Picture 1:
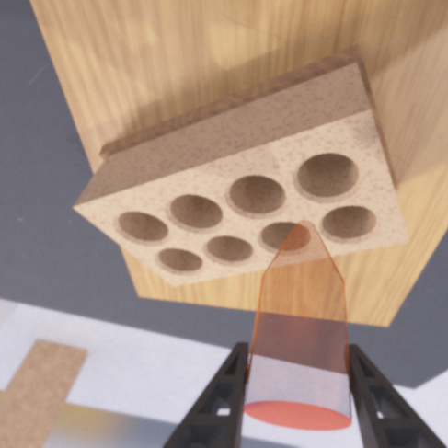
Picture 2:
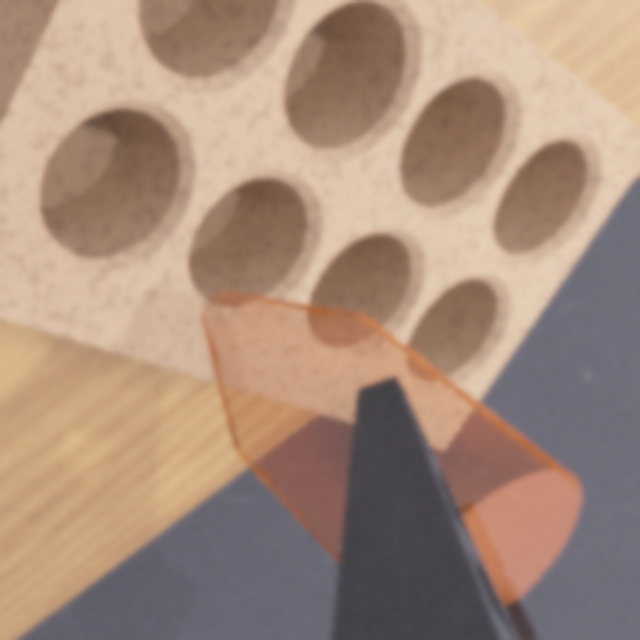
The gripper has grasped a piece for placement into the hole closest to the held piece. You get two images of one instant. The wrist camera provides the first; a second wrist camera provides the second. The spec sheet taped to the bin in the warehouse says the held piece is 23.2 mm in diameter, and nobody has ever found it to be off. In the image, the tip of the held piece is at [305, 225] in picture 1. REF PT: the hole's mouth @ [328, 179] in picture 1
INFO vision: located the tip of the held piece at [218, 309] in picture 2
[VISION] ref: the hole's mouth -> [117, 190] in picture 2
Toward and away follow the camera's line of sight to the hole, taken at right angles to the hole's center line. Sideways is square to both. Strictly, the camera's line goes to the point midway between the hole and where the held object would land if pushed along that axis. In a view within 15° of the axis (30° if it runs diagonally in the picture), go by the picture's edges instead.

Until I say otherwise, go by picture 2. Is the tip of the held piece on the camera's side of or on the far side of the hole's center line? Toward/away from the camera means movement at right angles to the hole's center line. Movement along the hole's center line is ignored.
Far side
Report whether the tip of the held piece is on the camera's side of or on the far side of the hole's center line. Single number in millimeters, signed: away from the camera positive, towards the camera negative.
8.7
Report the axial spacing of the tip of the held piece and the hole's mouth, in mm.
24.3
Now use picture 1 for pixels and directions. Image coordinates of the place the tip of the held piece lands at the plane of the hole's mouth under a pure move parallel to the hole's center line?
[304, 174]
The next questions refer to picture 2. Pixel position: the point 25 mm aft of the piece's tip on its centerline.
[331, 412]
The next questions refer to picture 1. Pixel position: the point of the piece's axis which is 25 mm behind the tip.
[301, 298]
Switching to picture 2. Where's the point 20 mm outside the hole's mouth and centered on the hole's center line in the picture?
[184, 244]
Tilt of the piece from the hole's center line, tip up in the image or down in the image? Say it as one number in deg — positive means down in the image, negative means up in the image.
-1.5
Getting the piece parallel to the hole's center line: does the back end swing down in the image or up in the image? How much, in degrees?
1.5° up
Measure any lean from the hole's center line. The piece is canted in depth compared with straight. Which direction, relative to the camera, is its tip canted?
Toward the camera
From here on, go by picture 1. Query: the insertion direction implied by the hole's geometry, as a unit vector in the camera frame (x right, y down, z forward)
[0.06, -0.68, 0.73]
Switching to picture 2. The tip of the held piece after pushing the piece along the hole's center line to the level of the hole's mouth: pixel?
[136, 238]
